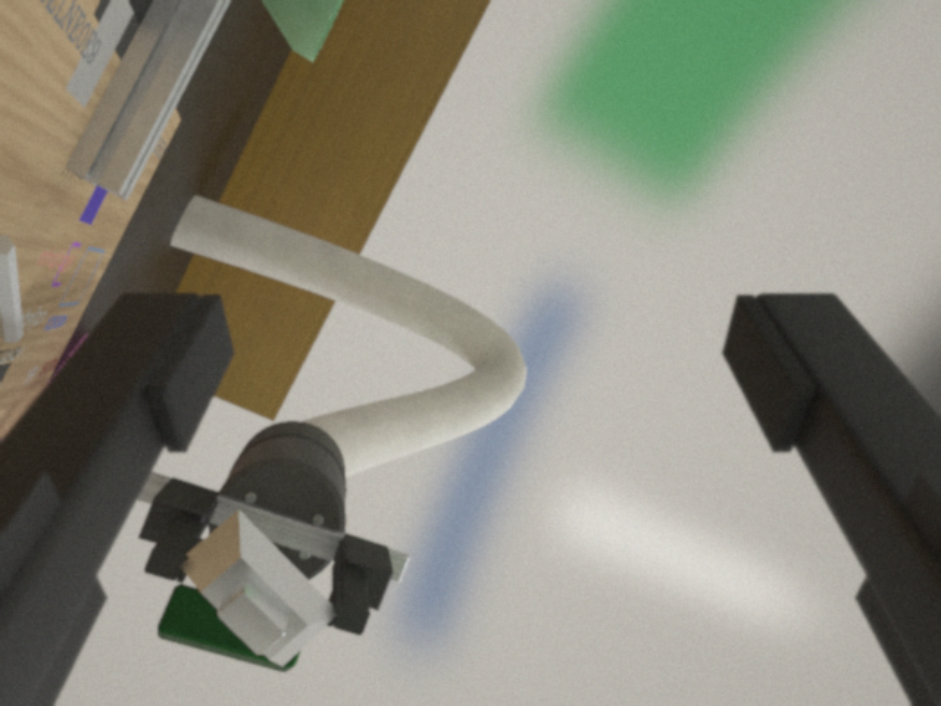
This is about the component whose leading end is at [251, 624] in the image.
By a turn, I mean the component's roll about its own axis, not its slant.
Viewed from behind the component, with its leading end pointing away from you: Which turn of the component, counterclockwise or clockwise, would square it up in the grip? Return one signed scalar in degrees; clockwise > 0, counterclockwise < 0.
28

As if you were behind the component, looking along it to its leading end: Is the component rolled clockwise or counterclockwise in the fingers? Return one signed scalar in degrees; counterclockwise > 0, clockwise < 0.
28

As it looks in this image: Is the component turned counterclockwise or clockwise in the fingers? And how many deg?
Clockwise, 28 deg
